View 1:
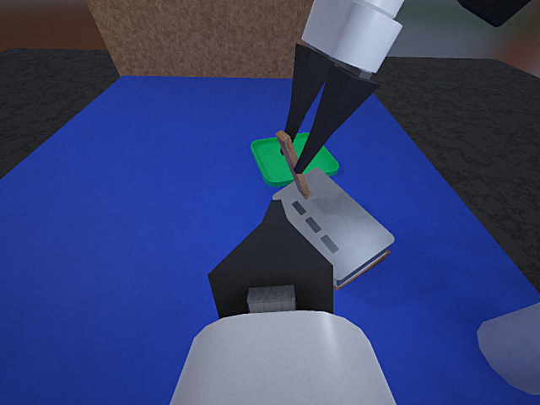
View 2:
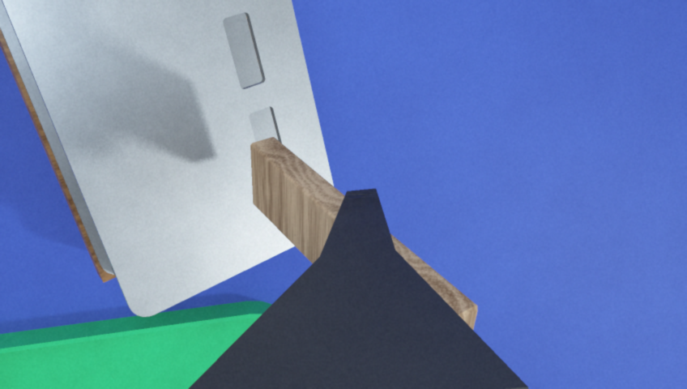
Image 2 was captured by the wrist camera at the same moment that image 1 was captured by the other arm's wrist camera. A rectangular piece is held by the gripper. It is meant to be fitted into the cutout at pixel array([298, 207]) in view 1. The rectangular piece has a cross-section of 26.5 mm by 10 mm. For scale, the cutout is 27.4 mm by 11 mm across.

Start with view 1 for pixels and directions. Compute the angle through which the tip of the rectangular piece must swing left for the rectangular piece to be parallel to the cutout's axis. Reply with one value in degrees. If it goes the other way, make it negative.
7

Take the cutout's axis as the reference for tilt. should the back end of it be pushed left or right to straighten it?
right

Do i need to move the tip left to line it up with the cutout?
Yes

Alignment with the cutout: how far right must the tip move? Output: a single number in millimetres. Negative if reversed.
-14

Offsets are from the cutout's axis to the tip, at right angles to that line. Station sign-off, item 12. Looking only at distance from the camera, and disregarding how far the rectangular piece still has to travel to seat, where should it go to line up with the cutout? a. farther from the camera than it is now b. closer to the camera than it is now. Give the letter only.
b

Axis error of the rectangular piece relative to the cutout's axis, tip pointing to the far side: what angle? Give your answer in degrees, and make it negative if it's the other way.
-14

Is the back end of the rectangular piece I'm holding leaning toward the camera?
No.

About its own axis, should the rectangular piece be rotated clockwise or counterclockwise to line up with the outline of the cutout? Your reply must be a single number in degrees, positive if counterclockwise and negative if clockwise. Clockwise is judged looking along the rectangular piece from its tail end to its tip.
6

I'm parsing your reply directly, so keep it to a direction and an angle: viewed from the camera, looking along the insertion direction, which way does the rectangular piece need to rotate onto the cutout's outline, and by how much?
counterclockwise 6°
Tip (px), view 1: (304, 193)
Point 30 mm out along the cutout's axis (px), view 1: (296, 197)
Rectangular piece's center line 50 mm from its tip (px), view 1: (295, 167)
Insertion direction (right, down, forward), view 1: [0.24, 0.51, 0.82]
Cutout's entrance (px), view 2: (268, 141)
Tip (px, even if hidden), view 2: (262, 170)
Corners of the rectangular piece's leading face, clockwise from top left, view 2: (251, 143), (271, 137), (273, 195), (253, 201)
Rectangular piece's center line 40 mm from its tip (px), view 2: (324, 227)
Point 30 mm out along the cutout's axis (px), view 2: (305, 156)
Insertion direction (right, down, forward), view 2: [-0.54, -0.25, 0.80]
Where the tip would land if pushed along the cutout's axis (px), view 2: (234, 156)
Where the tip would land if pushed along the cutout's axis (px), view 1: (306, 202)

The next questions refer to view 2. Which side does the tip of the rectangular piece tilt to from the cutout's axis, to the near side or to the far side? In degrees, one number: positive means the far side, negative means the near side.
-11

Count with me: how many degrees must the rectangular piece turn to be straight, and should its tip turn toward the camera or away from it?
11 degrees, away from the camera.

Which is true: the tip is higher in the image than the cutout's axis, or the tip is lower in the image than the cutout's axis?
Lower

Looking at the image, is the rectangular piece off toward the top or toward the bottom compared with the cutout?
It's off toward the bottom of the image.
